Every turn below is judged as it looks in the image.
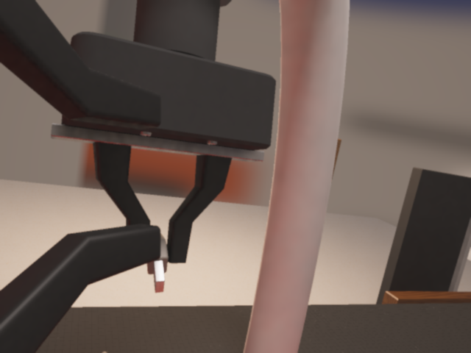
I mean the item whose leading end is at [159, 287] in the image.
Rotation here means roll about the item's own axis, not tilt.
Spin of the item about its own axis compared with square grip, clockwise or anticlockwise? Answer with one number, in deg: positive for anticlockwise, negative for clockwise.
12
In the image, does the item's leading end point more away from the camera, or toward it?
toward
